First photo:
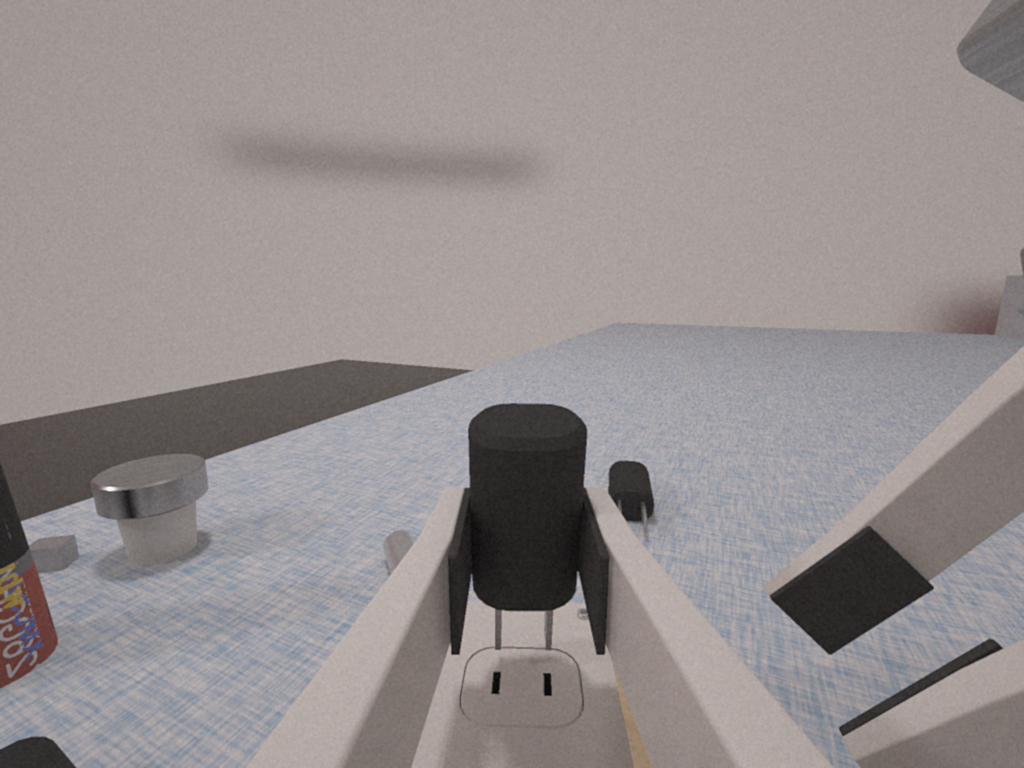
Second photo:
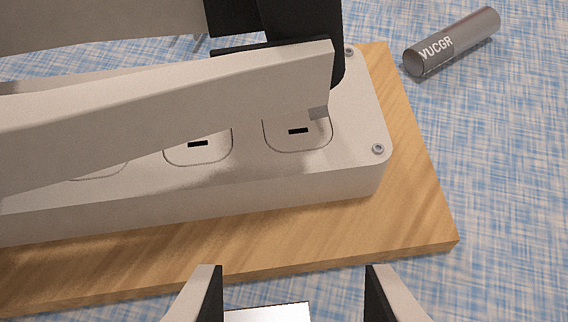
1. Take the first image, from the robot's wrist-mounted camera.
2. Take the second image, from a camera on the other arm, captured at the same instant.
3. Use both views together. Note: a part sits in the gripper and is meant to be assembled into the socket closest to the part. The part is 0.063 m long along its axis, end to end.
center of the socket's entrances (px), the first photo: x=521, y=683
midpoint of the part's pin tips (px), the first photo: x=523, y=640
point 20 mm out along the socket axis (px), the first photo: x=522, y=612
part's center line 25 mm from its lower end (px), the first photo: x=524, y=563
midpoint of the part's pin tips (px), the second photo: x=315, y=102
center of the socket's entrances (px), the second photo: x=295, y=116
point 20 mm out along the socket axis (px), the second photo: x=296, y=77
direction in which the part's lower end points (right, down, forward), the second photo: [0.16, 0.47, 0.87]
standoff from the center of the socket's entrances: 7 mm
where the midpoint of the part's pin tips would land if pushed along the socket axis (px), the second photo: x=314, y=114
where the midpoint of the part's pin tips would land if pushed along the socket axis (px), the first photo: x=523, y=662
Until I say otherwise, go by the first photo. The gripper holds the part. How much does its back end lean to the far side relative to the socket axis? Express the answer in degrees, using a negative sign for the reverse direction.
-9
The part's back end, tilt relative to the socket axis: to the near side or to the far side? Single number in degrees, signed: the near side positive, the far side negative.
9
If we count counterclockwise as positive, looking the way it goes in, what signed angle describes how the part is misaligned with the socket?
2°
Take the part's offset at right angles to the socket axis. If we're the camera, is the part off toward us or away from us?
away from us
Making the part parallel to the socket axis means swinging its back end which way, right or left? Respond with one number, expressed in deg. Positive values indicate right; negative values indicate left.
-1
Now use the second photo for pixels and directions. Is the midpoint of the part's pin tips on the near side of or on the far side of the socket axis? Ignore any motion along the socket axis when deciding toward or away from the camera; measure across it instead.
far side
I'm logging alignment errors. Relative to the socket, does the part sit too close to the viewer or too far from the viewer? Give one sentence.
It sits too far from the viewer.
